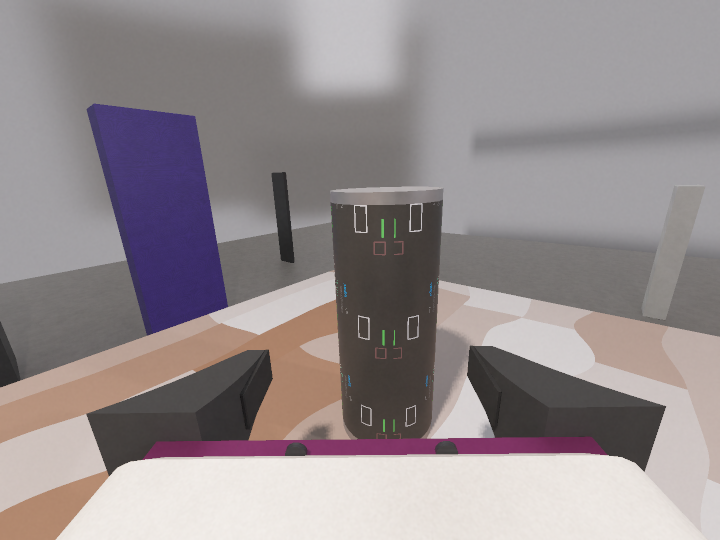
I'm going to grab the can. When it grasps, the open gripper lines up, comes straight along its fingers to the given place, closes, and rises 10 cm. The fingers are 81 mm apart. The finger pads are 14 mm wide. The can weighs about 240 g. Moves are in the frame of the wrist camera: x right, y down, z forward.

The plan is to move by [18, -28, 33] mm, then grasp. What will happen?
It's held firmly, and lifts cleanly.
